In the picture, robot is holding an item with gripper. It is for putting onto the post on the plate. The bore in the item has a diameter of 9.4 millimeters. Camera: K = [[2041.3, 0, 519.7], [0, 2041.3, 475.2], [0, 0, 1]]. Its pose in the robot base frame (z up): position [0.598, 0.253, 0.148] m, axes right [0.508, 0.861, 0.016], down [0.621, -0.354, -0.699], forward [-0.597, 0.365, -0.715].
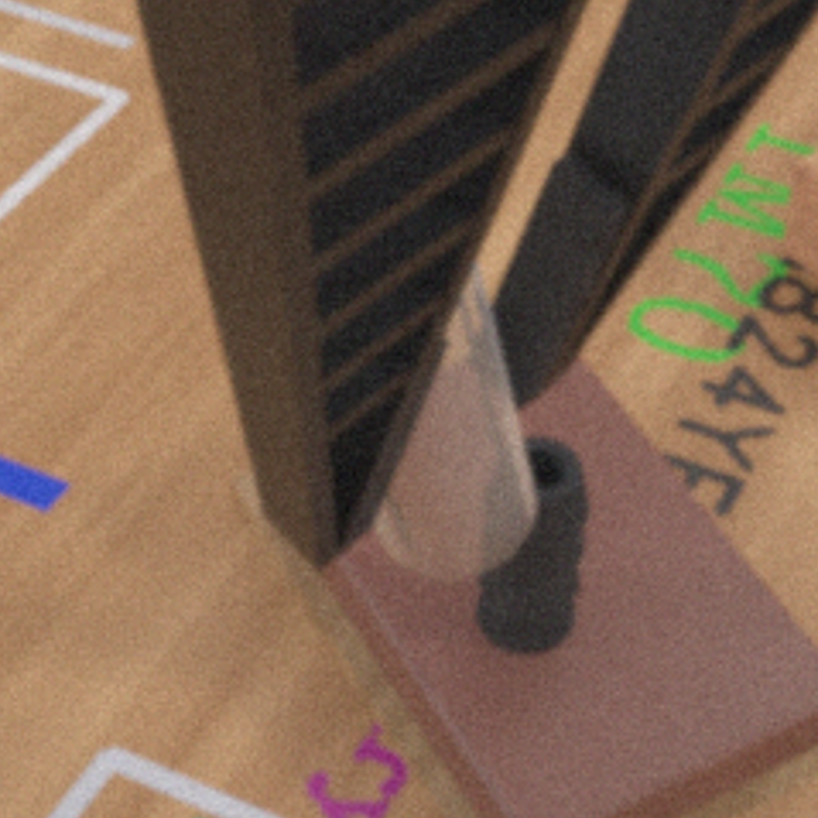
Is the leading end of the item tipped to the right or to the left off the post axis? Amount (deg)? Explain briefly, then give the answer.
Leading end at x=456, y=510
10 mm back along its center line: x=434, y=440
If it were straight, that would be at x=461, y=423
The difference has a component of 24.7 px to the left
At about 13.81 px/mm, that's 24.7 / 13.81 = 1.8 mm
Its rear end leans asin(1.8 / 10) = 10° that way, so its leading end points to the right
So: 10 deg right
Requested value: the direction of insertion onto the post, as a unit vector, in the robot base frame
[-0.08, 0.00, -1.00]
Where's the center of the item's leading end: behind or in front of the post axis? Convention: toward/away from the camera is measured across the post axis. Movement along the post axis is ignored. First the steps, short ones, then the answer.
Leading end at x=456, y=510, post at x=539, y=468
Gap along the axis ≈ 5.9 mm
Pushed straight on, it lands at x=454, y=558
Its miss has a component of 96.1 px toward the viewer
Scale that way ≈ 9.64 px/mm
Offset = 96.1 / 9.64 = 10.0 mm
So: In front
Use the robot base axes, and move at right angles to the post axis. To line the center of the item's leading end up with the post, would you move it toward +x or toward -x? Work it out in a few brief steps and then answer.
Move to the right ≈ 6.3 mm, along [0.55, 0.83, -0.04]
Move away from the viewer ≈ 10.0 mm, along [-0.83, 0.55, 0.07]
x: 6.3 × 0.55 + 10.0 × -0.83 = -4.8 mm
So: -x
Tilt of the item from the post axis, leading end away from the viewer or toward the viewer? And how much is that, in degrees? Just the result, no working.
9 deg away
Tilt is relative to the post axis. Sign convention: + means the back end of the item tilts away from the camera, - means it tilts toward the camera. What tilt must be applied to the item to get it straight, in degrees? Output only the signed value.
+9
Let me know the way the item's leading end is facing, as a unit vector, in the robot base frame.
[-0.11, 0.24, -0.97]
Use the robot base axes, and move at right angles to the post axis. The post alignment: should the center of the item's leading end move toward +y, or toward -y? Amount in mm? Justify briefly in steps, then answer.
Move to the right ≈ 6.3 mm, along [0.55, 0.83, -0.04]
Move away from the viewer ≈ 10.0 mm, along [-0.83, 0.55, 0.07]
y: 6.3 × 0.83 + 10.0 × 0.55 = 10.7 mm
So: 10.7 mm +y
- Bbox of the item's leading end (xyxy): [378, 443, 535, 581]
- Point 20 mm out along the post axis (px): x=557, y=293
